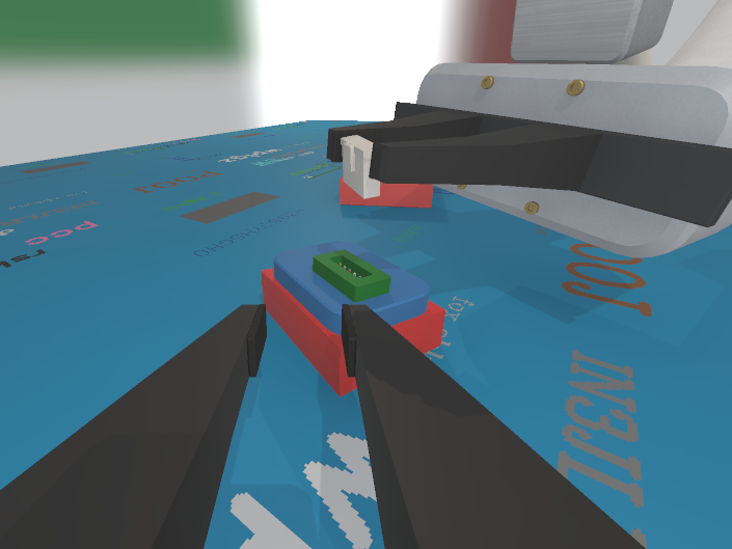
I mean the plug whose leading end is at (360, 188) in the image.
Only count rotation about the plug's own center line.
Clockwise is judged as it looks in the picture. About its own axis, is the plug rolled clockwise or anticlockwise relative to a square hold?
clockwise

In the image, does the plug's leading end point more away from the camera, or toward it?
away
